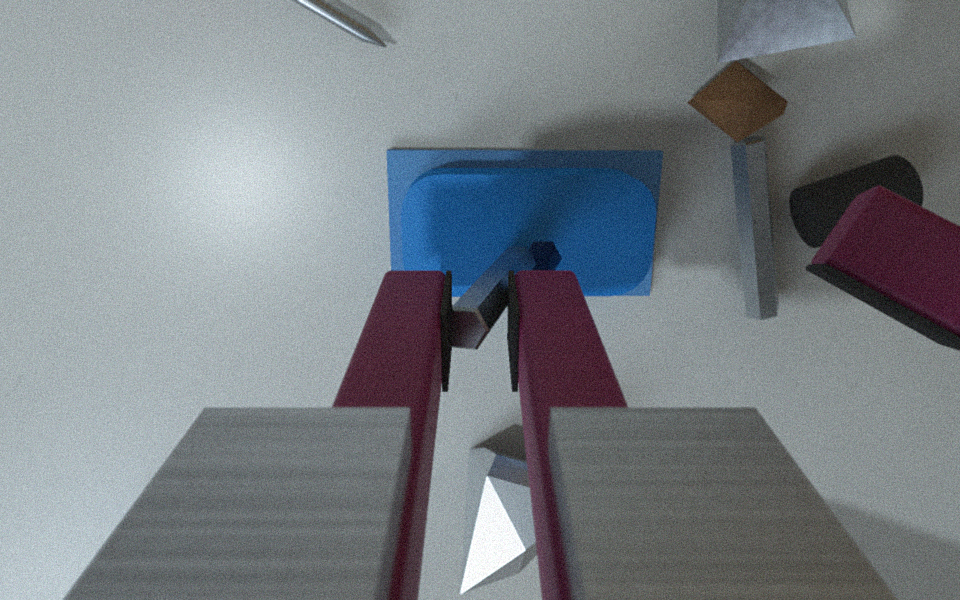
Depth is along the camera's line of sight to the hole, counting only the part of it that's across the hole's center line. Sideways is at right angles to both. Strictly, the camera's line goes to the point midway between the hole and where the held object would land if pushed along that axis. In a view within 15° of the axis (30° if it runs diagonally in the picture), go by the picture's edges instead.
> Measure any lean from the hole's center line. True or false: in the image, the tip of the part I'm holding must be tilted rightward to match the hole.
False
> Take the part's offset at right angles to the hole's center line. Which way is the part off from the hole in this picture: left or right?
left
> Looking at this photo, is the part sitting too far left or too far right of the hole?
It's sitting too far left.
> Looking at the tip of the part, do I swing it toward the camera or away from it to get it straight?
Toward
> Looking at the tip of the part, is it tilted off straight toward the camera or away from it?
Away
